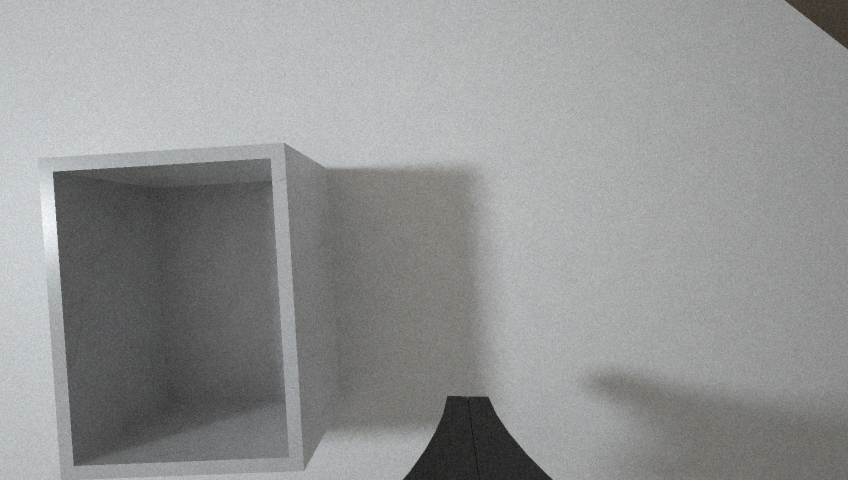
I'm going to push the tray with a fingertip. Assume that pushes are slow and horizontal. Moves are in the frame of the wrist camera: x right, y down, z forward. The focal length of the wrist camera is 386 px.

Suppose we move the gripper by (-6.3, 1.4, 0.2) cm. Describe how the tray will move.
It slides, and turns clockwise by about 20° (seen from above).

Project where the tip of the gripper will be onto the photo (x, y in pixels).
(253, 449)

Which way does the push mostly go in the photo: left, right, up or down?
left

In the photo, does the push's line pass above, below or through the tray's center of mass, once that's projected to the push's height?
Below it

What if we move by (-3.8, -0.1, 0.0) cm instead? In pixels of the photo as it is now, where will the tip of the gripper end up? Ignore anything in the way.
(337, 400)

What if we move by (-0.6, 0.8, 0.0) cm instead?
(446, 432)

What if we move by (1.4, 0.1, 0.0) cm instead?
(514, 408)

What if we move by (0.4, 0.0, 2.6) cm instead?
(470, 373)
